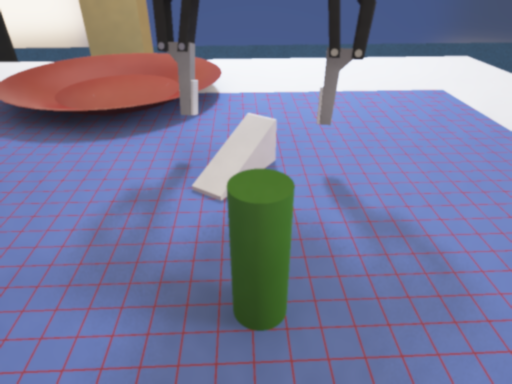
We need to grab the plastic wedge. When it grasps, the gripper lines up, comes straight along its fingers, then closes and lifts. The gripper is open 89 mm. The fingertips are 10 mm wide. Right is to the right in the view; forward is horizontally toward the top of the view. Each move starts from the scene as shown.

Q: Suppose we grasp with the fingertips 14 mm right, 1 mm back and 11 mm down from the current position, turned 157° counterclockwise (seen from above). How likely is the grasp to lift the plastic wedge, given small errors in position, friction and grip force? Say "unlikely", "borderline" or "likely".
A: borderline

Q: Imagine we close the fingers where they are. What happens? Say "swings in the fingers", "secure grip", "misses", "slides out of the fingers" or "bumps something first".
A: slides out of the fingers

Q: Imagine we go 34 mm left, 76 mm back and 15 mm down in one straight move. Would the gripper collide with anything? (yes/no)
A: no

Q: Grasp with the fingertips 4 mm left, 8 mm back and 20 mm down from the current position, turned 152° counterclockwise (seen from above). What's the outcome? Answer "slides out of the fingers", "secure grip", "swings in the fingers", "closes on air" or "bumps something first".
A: secure grip

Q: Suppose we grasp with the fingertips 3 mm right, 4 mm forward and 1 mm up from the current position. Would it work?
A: No

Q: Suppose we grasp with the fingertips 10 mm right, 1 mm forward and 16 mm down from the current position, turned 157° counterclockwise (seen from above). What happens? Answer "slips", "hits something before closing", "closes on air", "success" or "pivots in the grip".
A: success
